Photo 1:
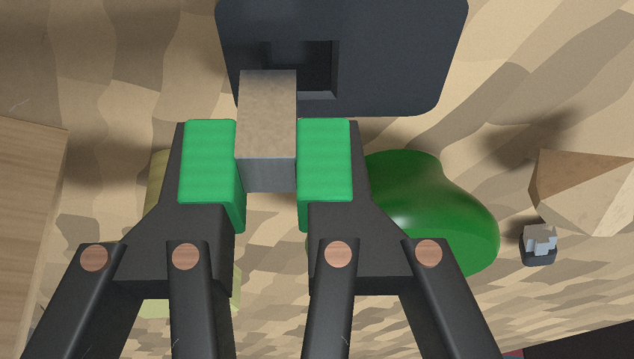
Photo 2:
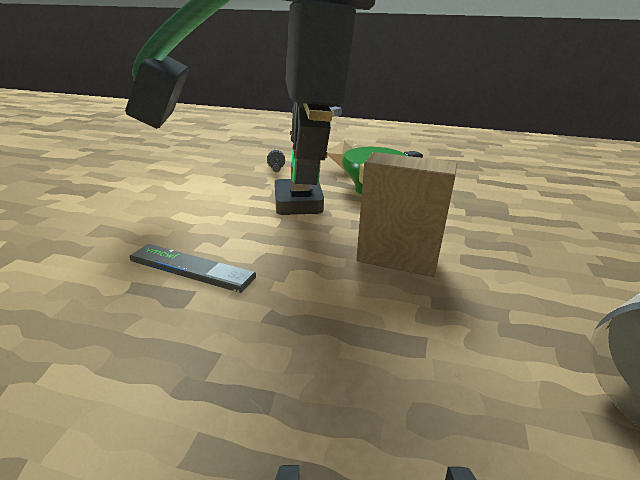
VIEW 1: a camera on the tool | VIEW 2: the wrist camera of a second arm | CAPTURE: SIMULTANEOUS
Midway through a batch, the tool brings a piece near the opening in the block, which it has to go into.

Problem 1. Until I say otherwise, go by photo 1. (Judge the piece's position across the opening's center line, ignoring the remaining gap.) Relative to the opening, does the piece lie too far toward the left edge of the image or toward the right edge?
It lies too far toward the left edge.
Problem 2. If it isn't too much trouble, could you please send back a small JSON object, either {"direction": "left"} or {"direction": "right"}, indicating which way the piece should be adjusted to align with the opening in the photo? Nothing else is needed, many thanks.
{"direction": "right"}
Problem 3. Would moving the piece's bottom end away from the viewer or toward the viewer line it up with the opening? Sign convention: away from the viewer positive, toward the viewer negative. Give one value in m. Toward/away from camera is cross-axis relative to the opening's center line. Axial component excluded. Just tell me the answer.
0.0017
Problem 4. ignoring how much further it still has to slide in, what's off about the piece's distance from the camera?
it's too close
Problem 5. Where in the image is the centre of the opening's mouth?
(300, 72)
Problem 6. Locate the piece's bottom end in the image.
(270, 91)
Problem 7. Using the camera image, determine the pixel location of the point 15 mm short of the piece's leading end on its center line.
(268, 151)
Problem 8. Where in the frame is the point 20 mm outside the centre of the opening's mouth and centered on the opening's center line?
(300, 149)
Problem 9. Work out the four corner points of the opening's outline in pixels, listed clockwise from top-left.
(265, 46), (332, 45), (330, 95), (272, 96)
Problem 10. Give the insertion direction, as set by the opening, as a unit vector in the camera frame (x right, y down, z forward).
[-0.01, -0.88, 0.48]
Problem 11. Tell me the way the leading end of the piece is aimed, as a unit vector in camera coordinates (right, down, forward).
[-0.01, -0.88, 0.48]
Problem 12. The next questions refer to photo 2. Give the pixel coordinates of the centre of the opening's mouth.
(302, 192)
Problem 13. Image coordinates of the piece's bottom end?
(300, 188)
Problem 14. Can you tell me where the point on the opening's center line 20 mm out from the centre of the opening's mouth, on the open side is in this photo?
(302, 170)
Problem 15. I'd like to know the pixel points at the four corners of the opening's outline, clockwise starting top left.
(291, 189), (311, 189), (312, 195), (292, 196)
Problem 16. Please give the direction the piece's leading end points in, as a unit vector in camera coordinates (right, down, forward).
[-0.02, 0.86, 0.50]
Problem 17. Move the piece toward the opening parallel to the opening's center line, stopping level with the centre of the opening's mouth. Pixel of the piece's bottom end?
(300, 195)
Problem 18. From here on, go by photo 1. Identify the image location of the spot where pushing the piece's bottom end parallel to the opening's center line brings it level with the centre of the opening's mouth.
(271, 66)
